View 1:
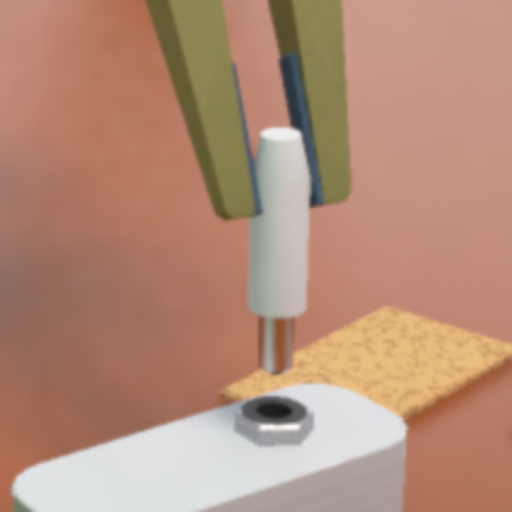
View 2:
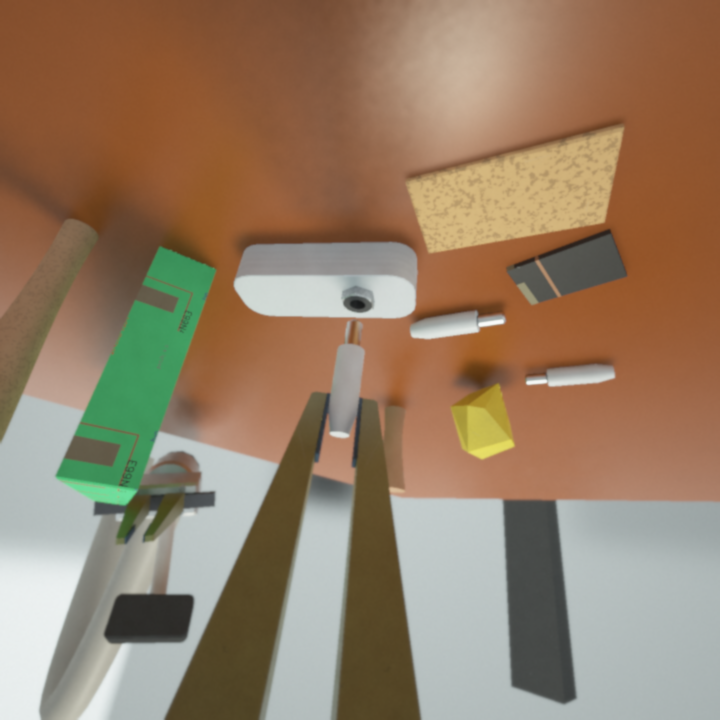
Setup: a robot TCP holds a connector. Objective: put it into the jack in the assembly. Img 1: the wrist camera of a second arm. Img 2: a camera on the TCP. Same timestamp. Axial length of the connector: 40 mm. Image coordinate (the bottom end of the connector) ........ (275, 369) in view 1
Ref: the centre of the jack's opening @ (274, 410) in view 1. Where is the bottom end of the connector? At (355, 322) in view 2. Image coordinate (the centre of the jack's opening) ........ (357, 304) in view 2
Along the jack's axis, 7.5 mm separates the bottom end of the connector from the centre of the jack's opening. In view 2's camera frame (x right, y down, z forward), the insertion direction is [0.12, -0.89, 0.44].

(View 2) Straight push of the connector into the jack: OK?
Yes. It's lined up and straight, so push it straight in.

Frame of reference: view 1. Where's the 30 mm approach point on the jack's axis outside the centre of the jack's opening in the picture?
(277, 238)

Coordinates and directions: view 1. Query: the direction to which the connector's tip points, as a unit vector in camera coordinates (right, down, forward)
[0.07, 0.93, 0.35]

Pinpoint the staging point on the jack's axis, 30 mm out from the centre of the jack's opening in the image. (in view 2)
(346, 381)

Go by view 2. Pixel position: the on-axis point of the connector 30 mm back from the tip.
(343, 403)

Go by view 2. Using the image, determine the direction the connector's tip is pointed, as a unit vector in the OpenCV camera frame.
[0.11, -0.89, 0.44]

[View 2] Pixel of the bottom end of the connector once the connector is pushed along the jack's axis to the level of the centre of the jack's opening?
(357, 304)

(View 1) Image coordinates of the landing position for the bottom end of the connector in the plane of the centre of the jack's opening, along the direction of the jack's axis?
(274, 411)
